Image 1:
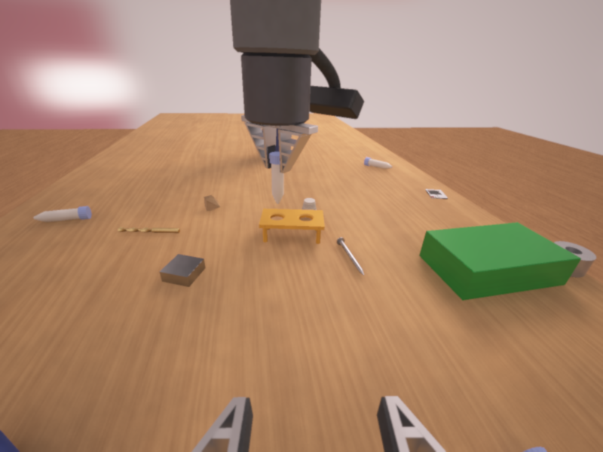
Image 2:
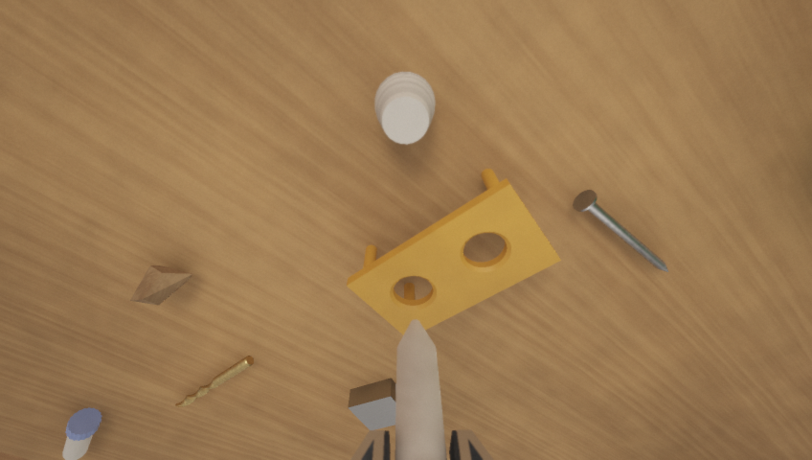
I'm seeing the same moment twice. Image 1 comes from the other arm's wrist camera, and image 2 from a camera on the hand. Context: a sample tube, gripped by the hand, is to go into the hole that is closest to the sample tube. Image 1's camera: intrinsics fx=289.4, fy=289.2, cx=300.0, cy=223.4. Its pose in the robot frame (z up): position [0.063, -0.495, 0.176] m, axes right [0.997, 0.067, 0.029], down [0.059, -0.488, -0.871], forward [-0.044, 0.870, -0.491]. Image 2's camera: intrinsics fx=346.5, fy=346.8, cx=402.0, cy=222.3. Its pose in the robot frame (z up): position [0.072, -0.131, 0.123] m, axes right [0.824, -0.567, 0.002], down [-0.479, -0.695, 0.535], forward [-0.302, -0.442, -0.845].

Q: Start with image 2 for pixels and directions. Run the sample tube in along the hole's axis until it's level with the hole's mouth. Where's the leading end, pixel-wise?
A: [413, 290]
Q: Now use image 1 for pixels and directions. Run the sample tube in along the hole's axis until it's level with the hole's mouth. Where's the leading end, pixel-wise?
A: [278, 216]
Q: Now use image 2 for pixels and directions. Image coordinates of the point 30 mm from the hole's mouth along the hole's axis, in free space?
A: [415, 361]
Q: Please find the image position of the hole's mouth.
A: [413, 293]
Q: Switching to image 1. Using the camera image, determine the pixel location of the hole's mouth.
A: [277, 216]
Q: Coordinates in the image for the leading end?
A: [277, 203]
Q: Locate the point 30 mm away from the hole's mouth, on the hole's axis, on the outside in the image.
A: [276, 191]
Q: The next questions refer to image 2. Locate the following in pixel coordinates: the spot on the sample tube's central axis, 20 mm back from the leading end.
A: [417, 374]
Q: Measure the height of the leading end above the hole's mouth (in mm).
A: 15.6
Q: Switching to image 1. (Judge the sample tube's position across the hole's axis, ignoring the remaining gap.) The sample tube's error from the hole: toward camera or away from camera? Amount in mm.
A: Away from camera, 0.9 mm.
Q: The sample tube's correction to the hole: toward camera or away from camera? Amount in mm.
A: Toward camera, 0.9 mm.
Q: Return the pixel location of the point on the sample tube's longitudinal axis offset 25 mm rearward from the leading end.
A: [277, 181]
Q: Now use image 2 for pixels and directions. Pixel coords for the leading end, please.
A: [415, 322]
